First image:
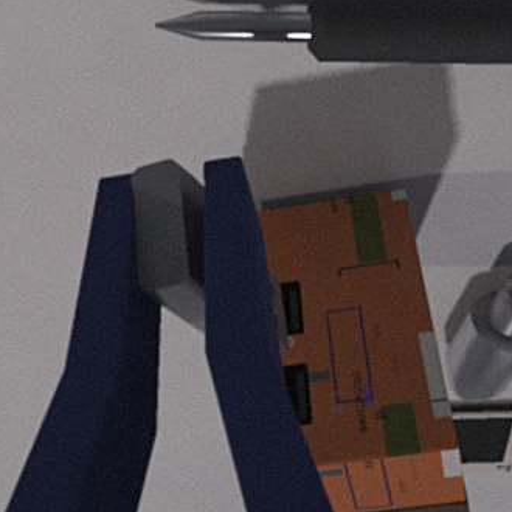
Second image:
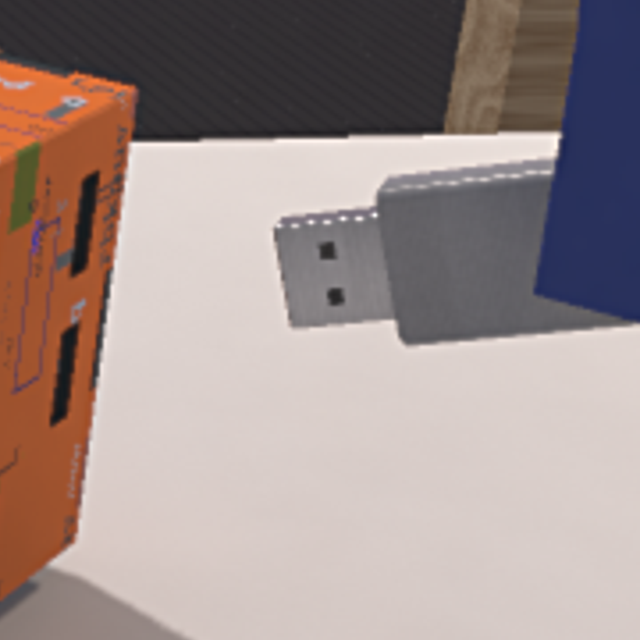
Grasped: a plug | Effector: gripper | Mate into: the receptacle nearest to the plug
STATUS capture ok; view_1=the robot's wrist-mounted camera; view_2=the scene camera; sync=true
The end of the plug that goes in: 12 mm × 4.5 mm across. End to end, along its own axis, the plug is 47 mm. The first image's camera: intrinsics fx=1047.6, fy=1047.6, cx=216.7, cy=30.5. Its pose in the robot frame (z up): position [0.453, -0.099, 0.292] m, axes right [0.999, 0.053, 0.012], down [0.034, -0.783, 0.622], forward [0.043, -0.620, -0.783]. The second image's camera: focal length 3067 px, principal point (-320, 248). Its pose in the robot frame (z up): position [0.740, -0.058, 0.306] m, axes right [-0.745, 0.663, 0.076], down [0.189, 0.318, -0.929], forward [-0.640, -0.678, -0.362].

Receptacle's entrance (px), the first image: (296, 394)
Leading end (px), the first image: (272, 317)
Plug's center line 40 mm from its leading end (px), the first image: (179, 240)
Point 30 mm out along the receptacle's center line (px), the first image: (266, 293)
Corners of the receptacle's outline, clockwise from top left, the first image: (280, 365), (307, 362), (313, 424), (284, 427)
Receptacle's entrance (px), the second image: (84, 224)
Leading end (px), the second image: (285, 273)
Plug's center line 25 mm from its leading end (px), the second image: (512, 249)
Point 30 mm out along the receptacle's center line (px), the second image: (328, 293)
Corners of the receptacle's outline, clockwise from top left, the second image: (81, 178), (101, 167), (87, 269), (68, 281)
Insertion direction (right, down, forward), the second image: [-0.84, -0.26, 0.49]
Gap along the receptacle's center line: 2.5 cm
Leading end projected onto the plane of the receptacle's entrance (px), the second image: (85, 217)
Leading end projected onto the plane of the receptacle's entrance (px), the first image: (296, 398)
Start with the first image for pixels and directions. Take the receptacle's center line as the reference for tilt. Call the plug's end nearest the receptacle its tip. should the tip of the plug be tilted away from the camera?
no
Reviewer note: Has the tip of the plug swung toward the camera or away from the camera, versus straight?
The tip has swung 17.0° away from the camera.
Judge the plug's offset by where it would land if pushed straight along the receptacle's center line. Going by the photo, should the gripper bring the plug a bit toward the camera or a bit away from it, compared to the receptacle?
A bit away from the camera, 1 mm.
